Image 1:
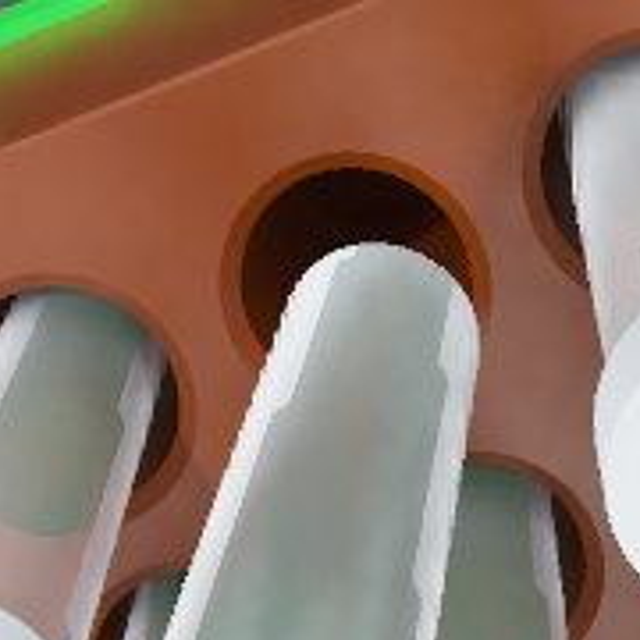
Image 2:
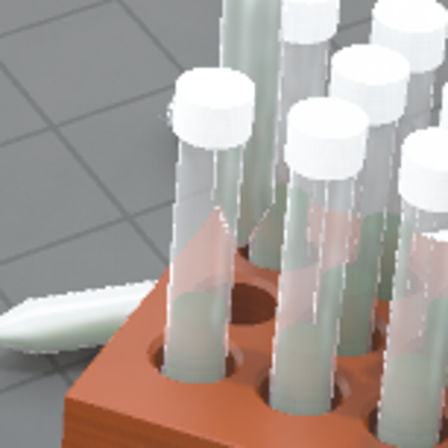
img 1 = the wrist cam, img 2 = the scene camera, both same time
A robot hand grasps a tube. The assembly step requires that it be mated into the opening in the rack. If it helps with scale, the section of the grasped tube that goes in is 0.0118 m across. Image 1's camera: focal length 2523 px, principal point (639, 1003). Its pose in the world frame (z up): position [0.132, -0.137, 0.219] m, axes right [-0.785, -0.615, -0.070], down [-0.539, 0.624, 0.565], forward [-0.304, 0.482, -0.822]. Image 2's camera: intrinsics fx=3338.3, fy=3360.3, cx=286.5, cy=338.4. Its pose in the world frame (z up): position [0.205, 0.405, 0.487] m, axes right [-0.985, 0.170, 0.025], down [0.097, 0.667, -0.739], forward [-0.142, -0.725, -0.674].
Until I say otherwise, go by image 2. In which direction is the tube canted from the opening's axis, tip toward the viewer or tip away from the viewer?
away

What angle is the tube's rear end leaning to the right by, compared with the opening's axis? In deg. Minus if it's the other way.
-1

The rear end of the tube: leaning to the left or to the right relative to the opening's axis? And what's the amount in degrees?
1° left

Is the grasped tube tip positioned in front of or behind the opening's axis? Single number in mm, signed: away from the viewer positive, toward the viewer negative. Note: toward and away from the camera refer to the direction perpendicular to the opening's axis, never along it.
4.3

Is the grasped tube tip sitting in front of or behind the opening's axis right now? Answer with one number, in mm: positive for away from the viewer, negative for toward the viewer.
4.3

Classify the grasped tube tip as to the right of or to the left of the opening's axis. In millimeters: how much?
0.6 mm left
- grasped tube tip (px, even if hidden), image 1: (395, 286)
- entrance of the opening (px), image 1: (356, 291)
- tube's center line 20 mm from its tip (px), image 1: (366, 397)
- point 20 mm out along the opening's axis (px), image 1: (347, 385)
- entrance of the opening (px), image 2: (238, 299)
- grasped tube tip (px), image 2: (240, 242)
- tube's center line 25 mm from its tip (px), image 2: (246, 136)
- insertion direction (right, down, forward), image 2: [-0.08, 0.82, 0.56]
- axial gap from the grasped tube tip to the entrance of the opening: 10.3 mm
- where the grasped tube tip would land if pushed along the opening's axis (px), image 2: (236, 286)
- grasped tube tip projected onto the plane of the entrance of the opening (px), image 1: (397, 243)

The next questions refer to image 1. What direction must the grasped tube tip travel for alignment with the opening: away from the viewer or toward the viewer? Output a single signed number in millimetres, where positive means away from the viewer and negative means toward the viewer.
3.5

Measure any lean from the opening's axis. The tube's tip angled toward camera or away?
toward
